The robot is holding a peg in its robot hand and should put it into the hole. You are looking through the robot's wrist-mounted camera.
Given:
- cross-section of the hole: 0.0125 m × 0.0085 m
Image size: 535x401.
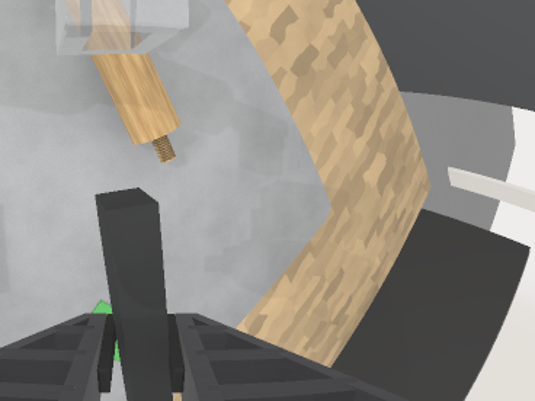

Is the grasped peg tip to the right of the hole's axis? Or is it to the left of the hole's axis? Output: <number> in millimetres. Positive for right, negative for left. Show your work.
Tip at (124, 197), hole at (114, 41)
Gap along the axis ≈ 25.1 mm
Pushed straight in, it lands at (118, 38)
Its miss has a component of 4.3 px right
Scale that way ≈ 6.69 px/mm
Offset = 4.3 / 6.69 = 0.6 mm
Answer: 0.6

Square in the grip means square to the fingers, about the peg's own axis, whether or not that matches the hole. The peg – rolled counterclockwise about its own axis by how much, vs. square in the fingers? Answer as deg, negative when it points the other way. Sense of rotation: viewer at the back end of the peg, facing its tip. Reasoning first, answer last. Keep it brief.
Across its tip, its midline runs from (99, 202) to (147, 194)
Square in the fingers, that would run from (99, 200) to (148, 195)
So it's rolled about 15° clockwise
Answer: -15

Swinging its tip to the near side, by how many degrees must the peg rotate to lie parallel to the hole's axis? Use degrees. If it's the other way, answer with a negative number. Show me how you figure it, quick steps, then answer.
If it were straight, the peg would be seen about 100° from end-on
It's seen about 104° from end-on
Its back end leans 104 - 100 = 4° to the far side, so its tip points to the near side
Answer: -4

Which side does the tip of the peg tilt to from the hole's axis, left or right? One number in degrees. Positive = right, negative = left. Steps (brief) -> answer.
Tip at (124, 197)
30 mm back along its center line: (142, 352)
If it were straight, that would be at (132, 359)
The difference has a component of 10.4 px right
At about 5.27 px/mm, that's 10.4 / 5.27 = 2.0 mm
Its back end leans asin(2.0 / 30) = 4° that way, so its tip points left
Answer: -4

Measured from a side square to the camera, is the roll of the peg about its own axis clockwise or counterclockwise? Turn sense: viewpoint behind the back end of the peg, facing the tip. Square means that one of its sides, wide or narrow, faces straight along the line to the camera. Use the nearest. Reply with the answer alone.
clockwise

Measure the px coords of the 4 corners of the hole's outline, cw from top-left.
(92, 31), (152, 32), (131, 50), (81, 50)

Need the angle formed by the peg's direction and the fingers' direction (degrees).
96°
